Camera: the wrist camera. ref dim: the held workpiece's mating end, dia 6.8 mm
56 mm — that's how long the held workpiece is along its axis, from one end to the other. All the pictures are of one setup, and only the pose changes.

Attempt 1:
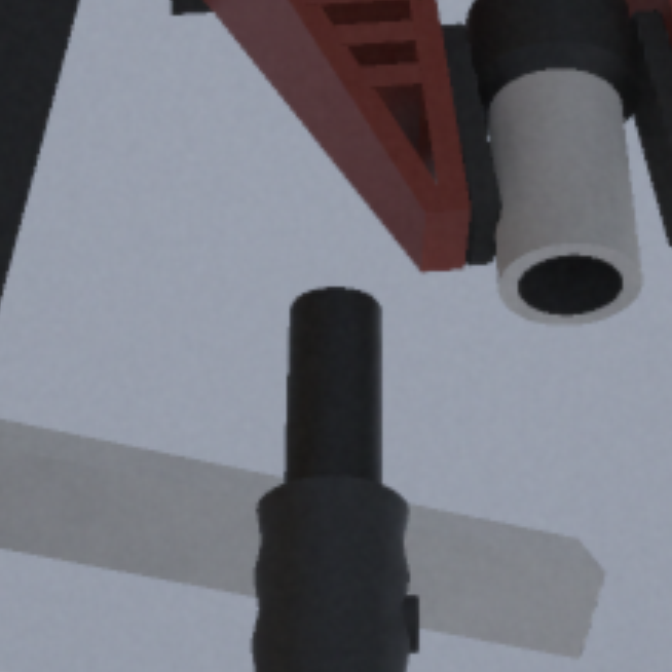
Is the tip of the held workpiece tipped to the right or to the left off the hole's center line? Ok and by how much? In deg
right, 0.5 deg

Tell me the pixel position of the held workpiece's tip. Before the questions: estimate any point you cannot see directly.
[336, 307]

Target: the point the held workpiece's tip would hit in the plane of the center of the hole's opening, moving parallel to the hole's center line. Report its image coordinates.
[336, 292]

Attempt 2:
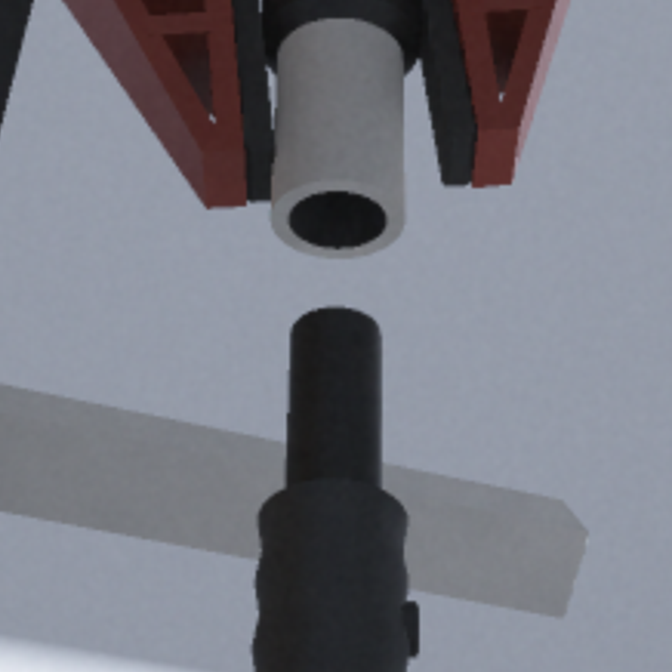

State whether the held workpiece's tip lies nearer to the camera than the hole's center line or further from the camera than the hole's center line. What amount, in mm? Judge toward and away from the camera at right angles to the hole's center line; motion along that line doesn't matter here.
0.0 mm

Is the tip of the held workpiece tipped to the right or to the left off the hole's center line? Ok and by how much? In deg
0.0 deg

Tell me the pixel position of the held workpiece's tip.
[335, 330]

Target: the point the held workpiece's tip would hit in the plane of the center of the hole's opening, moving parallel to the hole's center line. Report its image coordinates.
[337, 220]

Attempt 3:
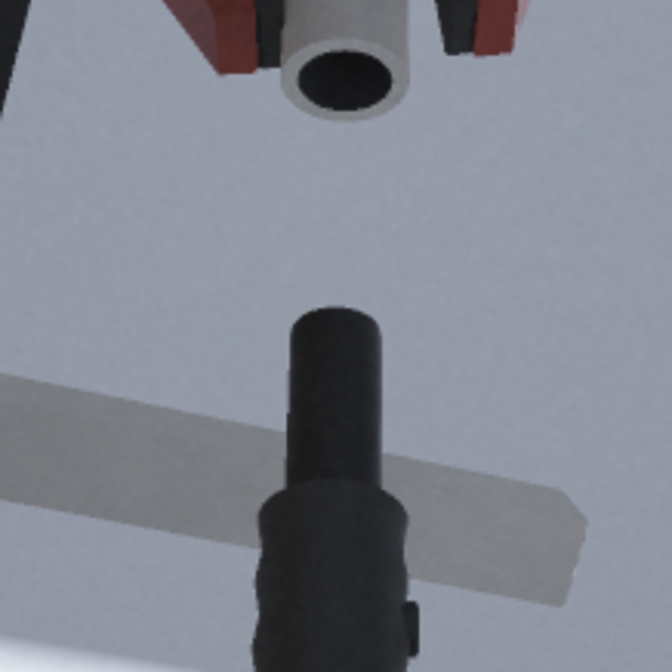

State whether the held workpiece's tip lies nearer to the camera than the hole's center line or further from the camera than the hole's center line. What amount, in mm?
further, 2.3 mm

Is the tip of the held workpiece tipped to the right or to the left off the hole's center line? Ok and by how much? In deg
0.0 deg

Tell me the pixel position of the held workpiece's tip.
[335, 330]

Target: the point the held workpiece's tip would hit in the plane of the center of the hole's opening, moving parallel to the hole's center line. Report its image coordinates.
[339, 99]

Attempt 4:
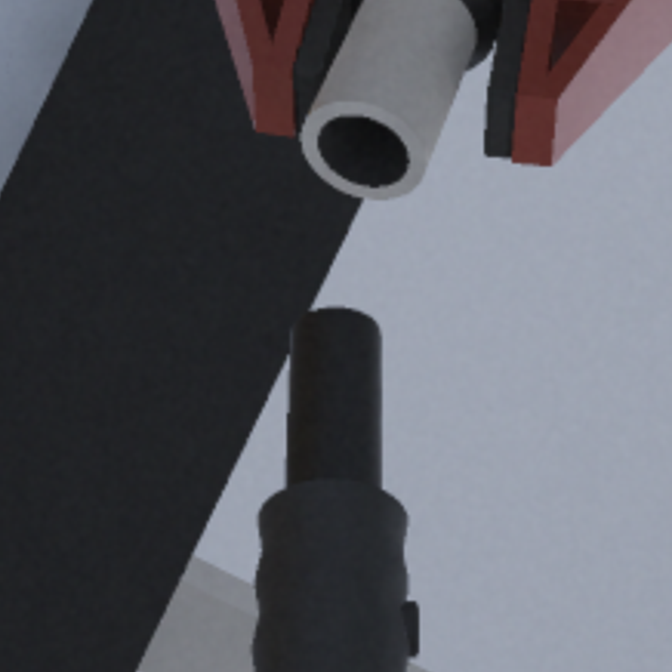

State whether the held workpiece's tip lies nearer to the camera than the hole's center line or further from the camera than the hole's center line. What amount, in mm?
further, 1.7 mm

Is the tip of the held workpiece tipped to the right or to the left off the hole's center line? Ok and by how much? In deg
left, 18.2 deg

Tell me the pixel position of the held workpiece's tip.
[335, 330]

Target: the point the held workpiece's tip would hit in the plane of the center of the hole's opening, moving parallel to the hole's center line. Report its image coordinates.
[396, 182]
